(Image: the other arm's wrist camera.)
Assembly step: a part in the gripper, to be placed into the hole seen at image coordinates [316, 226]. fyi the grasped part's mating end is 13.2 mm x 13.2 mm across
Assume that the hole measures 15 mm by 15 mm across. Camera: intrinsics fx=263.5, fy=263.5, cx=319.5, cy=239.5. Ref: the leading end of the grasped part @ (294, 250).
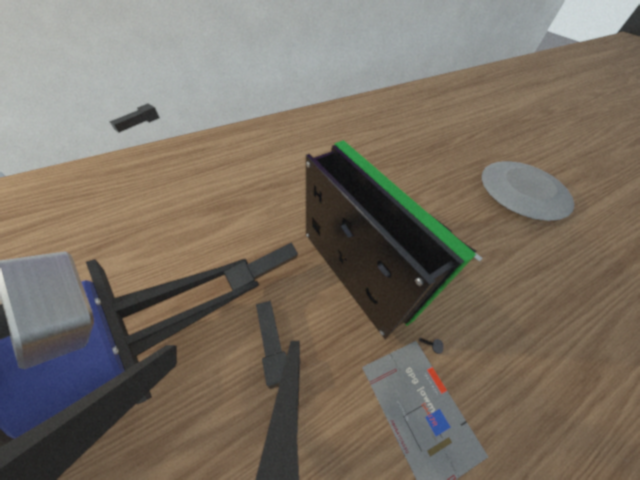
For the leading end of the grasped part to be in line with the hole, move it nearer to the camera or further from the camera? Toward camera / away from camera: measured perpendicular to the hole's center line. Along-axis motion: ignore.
nearer
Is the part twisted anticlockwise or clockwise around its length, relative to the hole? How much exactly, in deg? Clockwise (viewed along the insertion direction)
Hard to tell from this view: somewhere between 47 degrees clockwise and 13 degrees clockwise. A closer look or another angle would help.
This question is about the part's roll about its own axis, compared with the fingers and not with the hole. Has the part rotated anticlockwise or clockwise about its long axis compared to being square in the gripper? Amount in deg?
Hard to tell from this view: probably between 27 degrees clockwise and 7 degrees anticlockwise. A closer look or another angle would help.
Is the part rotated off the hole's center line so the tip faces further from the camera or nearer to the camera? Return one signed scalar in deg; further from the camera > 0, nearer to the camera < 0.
-2
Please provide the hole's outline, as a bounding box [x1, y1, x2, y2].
[311, 216, 320, 236]
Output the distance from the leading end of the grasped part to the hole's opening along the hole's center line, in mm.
25.6 mm
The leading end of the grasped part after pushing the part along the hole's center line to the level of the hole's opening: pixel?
(317, 239)
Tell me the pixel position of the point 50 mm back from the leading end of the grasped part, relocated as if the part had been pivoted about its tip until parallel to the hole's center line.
(245, 273)
